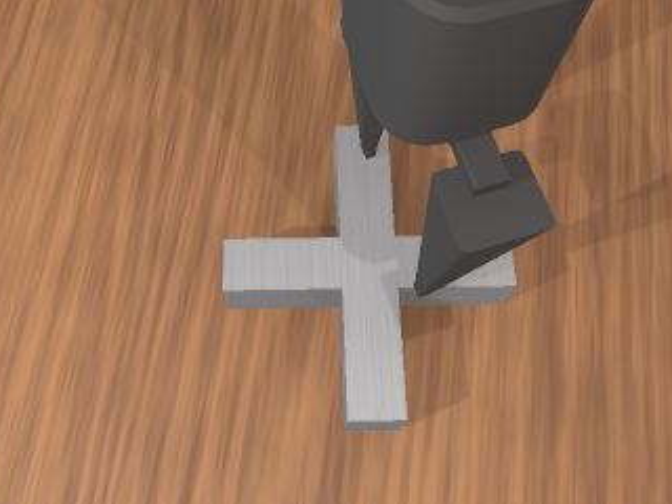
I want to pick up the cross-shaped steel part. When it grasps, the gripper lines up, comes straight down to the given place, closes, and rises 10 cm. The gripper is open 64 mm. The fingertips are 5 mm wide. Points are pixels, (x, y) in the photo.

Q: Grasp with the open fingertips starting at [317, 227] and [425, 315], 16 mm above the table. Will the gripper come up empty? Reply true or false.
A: false
